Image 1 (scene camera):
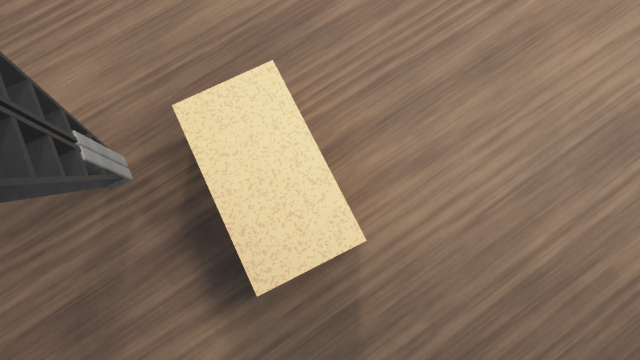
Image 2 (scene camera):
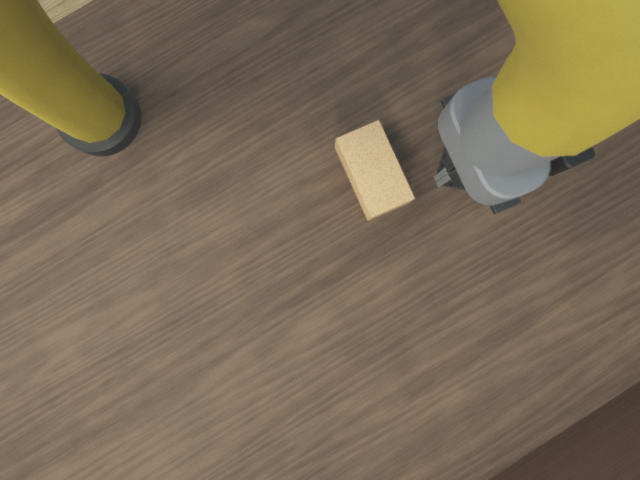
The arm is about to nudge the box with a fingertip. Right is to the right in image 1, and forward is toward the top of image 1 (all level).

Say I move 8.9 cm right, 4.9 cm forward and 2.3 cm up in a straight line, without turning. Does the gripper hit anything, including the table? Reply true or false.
true
